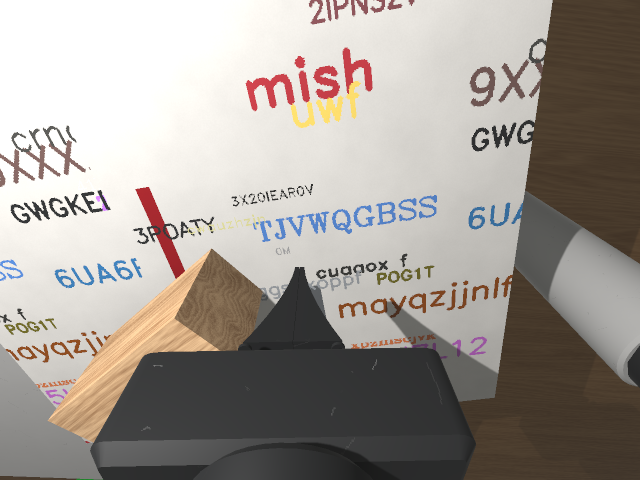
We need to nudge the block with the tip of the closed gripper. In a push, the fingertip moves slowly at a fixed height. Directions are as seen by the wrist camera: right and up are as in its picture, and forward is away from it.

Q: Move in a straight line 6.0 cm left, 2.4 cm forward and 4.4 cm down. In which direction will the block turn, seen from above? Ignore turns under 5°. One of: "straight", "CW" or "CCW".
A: straight

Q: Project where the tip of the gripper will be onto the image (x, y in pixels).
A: (206, 340)

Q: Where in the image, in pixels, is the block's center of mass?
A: (164, 350)
